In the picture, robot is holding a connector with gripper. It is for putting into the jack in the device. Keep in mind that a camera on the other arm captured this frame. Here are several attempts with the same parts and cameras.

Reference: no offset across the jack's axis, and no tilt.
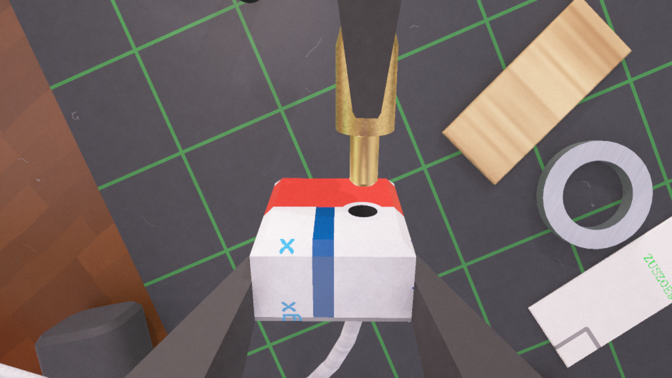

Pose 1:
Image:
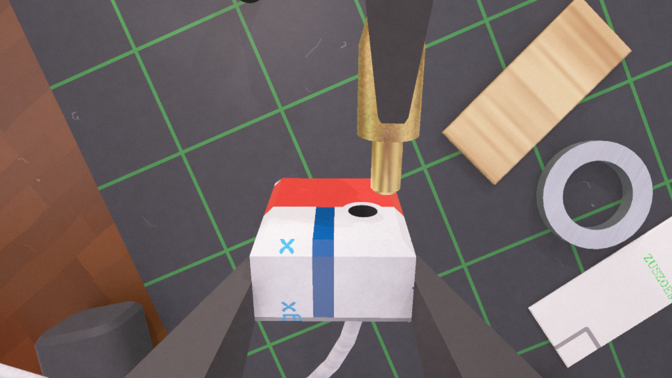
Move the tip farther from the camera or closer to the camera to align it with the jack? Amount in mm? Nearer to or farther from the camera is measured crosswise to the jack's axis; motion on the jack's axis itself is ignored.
farther, 4.5 mm
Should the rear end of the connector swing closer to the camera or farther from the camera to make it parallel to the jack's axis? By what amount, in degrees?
0°
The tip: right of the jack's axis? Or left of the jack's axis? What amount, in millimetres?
right, 4.2 mm
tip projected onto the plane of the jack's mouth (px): (383, 221)
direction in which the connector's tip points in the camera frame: [0.00, 0.93, 0.37]
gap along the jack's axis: 6.4 mm

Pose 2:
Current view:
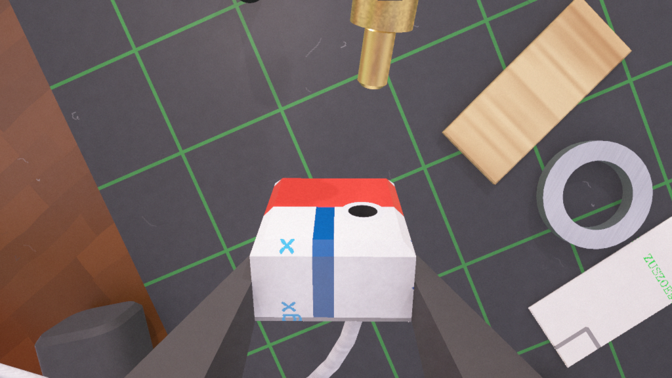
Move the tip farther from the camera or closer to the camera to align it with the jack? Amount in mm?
closer, 2.1 mm
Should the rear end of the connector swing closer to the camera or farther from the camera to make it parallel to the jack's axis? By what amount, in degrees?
farther, 8°
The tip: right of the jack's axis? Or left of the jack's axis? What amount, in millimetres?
right, 1.0 mm
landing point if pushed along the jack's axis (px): (367, 207)
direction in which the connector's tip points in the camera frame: [-0.11, 0.85, 0.51]
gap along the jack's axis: 24.7 mm

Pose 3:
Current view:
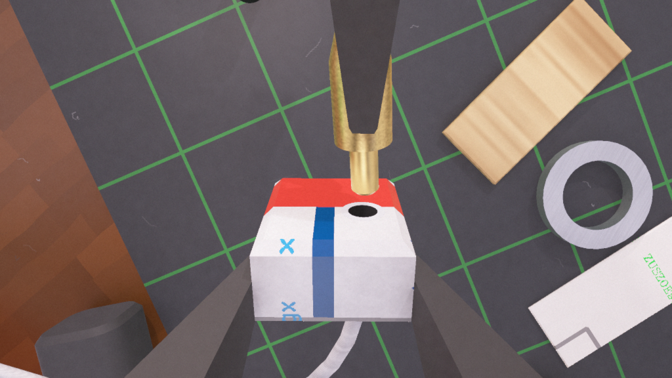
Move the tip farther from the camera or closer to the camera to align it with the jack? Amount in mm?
closer, 1.2 mm
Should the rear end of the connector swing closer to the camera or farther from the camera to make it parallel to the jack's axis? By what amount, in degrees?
farther, 7°
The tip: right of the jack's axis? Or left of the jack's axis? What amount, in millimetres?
right, 0.4 mm
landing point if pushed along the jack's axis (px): (364, 208)
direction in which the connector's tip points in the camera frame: [0.07, 0.88, 0.48]
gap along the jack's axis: 3.9 mm

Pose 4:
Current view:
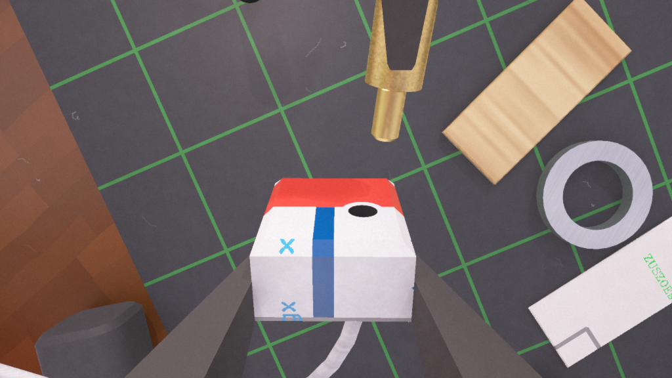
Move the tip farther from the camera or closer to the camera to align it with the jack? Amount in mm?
closer, 5.9 mm
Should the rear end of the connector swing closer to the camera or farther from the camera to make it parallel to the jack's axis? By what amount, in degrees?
farther, 3°
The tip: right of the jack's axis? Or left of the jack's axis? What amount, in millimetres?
right, 3.8 mm
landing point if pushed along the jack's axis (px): (381, 200)
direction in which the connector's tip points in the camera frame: [-0.11, 0.90, 0.43]
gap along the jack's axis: 13.6 mm

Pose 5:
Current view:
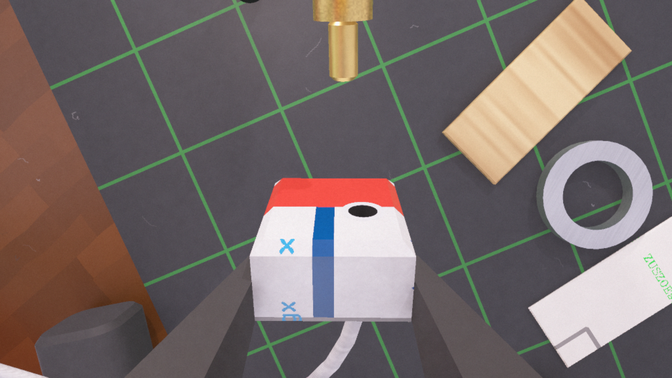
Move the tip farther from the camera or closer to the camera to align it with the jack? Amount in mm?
closer, 6.3 mm
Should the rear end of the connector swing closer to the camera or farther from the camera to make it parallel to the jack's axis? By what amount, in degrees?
farther, 2°
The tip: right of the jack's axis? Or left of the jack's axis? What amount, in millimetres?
left, 4.2 mm
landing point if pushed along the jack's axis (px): (342, 198)
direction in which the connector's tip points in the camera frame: [0.02, 0.91, 0.41]
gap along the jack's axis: 25.2 mm

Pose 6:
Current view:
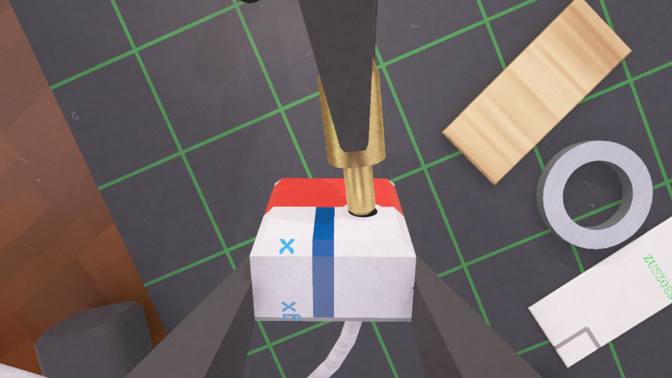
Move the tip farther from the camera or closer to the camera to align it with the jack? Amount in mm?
farther, 1.6 mm
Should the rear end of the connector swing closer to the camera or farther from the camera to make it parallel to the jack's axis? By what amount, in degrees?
0°
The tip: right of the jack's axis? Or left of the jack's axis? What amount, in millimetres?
left, 0.1 mm
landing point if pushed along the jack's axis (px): (362, 214)
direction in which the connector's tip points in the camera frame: [0.12, 0.92, 0.36]
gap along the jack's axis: 0.8 mm

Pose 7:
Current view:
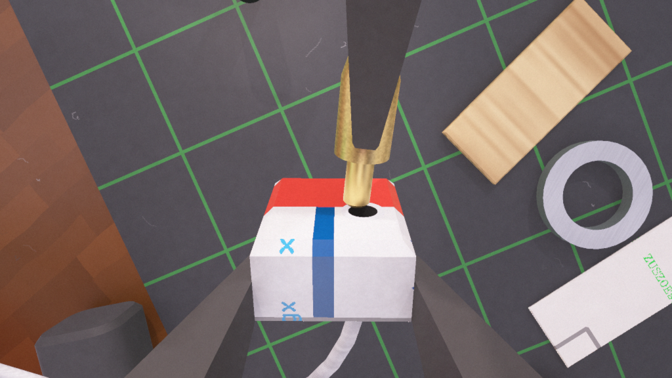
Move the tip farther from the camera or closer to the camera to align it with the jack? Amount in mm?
closer, 2.8 mm
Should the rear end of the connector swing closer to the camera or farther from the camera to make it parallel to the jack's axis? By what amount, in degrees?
farther, 2°
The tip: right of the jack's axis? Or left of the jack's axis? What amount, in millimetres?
left, 1.4 mm
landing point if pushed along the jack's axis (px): (355, 205)
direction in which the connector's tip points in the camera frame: [-0.09, 0.91, 0.41]
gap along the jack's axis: 0.3 mm
